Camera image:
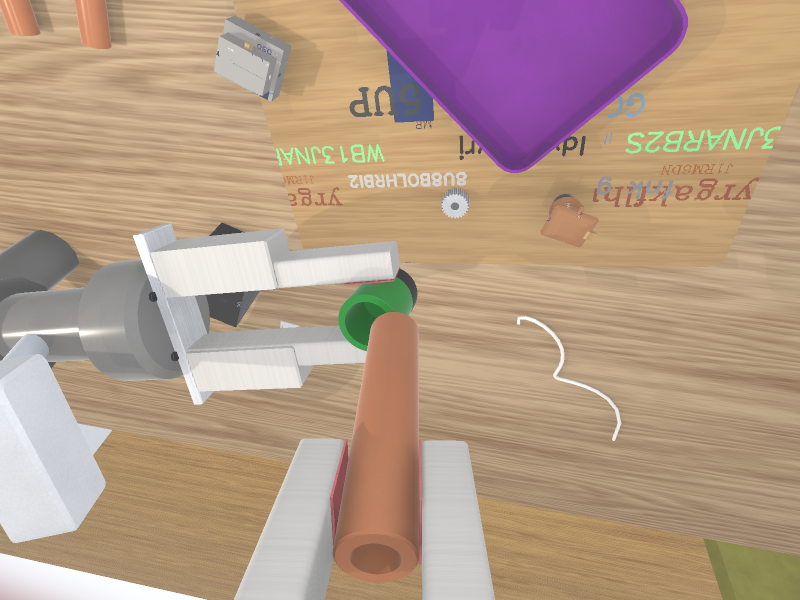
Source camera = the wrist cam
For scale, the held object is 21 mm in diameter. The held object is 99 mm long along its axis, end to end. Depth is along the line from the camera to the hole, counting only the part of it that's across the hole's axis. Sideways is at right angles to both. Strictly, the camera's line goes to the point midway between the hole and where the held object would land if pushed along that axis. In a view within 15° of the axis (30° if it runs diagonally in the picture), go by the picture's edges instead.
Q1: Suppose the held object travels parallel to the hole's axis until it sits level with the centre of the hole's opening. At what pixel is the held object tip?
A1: (396, 329)

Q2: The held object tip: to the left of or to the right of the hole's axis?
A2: right

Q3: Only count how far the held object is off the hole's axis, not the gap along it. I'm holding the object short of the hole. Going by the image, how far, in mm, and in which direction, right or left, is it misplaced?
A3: 11.8 mm, right

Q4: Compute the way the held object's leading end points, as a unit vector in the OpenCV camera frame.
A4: [0.04, -0.49, 0.87]

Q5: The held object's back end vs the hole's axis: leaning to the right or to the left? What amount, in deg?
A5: right, 13 deg

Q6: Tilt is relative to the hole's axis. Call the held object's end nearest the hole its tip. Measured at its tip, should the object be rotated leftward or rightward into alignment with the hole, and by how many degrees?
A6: Rightward, 13°

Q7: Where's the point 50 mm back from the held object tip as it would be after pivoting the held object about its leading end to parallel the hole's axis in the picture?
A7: (356, 400)

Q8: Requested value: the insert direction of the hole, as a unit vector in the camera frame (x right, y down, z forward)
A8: [0.24, -0.39, 0.89]

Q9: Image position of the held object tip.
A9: (394, 332)

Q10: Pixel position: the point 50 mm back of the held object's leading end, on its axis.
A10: (387, 414)

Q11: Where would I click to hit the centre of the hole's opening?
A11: (368, 324)

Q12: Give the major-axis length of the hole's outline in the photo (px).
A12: 49 px

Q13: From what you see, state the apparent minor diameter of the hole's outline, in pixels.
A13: 41 px

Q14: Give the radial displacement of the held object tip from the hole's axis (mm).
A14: 12.9 mm

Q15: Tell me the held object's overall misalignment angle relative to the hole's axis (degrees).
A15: 13 deg
